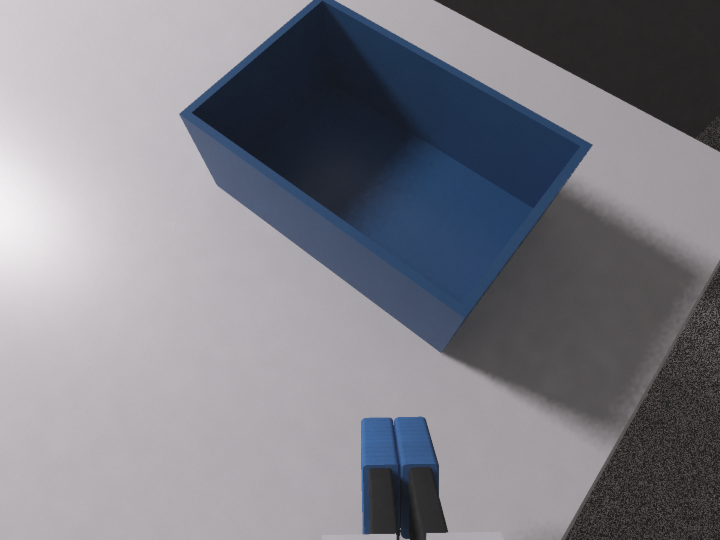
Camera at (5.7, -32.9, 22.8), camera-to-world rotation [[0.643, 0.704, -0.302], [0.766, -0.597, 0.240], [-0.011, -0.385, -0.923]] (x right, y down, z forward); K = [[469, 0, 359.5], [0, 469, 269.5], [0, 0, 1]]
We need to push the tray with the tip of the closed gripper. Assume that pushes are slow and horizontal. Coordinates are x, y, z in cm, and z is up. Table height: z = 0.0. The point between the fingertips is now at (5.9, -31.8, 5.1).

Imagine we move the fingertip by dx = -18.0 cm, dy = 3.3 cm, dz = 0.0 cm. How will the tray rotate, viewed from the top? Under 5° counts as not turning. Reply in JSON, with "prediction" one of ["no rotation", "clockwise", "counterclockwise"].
{"prediction": "clockwise"}

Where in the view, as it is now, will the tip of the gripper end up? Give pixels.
(198, 97)

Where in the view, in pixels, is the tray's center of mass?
(379, 176)

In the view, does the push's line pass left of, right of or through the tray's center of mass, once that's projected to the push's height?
Left of it
